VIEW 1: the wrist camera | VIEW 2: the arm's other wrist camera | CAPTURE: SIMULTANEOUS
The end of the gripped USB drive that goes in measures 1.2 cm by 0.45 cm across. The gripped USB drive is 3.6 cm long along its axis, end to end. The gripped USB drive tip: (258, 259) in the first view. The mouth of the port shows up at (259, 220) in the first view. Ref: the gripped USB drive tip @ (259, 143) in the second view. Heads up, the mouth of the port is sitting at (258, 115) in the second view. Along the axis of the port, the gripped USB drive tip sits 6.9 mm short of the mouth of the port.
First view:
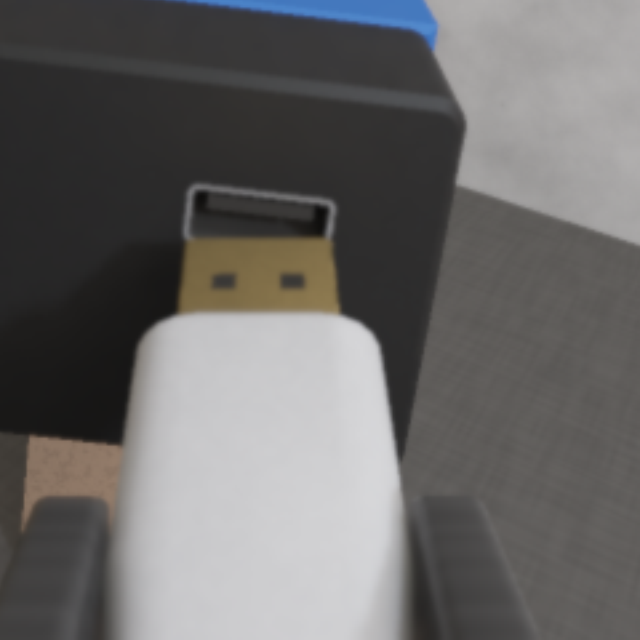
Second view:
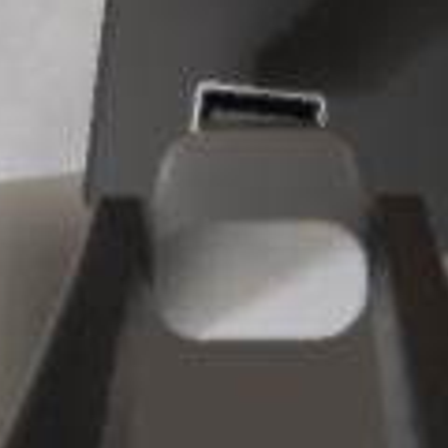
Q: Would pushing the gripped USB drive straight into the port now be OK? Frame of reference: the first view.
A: Not yet. Tilt the gripped USB drive's rear end 8° to the near side, pivoting on its tip. Turn it 7° clockwise, as seen from its rear end. Then slide it straight in.

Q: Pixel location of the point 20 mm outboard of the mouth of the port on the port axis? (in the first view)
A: (256, 352)

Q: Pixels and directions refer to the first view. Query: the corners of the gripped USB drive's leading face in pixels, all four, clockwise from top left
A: (185, 237), (331, 237), (329, 281), (186, 282)

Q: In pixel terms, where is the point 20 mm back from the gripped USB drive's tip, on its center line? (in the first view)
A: (258, 449)

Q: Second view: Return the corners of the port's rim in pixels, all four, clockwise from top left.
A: (201, 86), (321, 99), (315, 145), (195, 131)

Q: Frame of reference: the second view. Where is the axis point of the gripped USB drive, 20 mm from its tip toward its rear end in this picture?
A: (259, 209)

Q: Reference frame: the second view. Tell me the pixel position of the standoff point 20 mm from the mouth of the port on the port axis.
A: (260, 203)

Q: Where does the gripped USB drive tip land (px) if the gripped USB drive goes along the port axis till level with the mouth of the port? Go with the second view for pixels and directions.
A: (258, 115)

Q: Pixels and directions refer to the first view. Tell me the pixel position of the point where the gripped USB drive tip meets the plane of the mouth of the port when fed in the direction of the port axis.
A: (259, 221)
